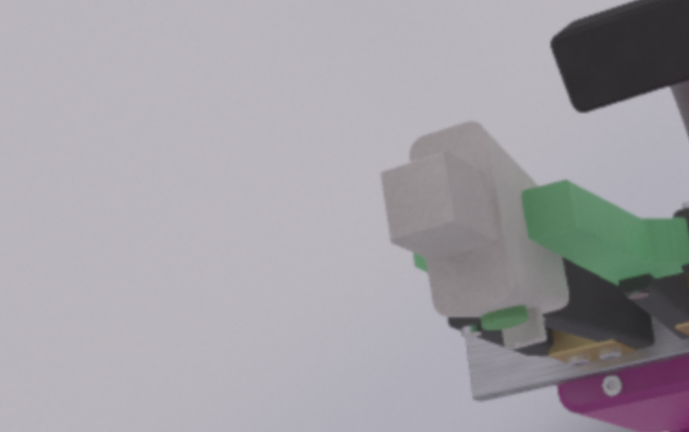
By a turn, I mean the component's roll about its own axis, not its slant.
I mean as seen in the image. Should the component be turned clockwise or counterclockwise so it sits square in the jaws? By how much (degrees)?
Clockwise, 3°

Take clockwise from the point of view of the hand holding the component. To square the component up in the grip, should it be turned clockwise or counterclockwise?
Counterclockwise
